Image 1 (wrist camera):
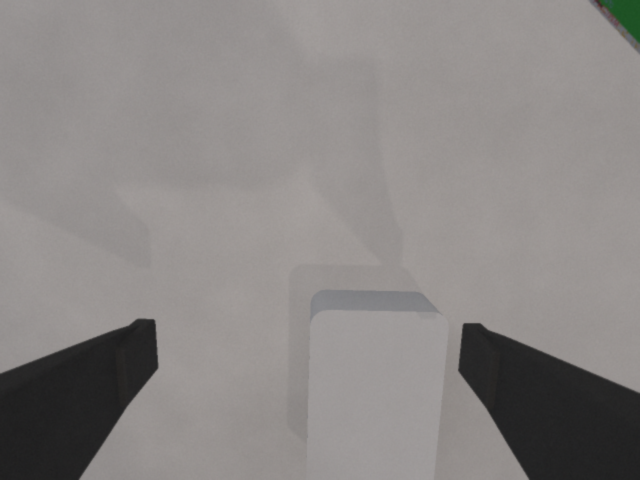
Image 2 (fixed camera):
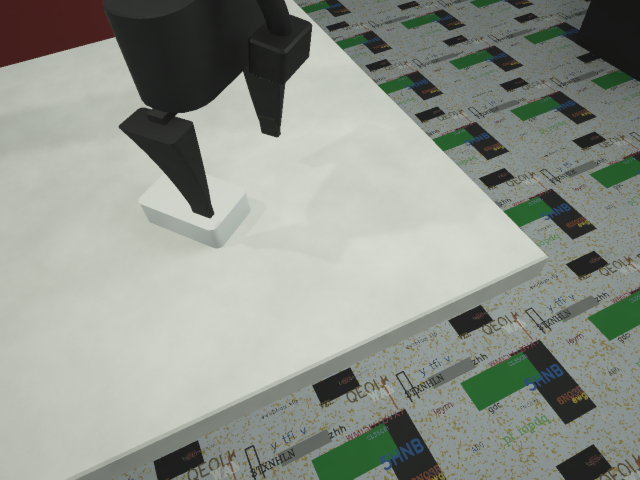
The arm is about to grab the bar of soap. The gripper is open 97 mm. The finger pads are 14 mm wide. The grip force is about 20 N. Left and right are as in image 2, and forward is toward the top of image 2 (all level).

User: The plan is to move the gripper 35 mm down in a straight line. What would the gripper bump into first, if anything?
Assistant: The bar of soap
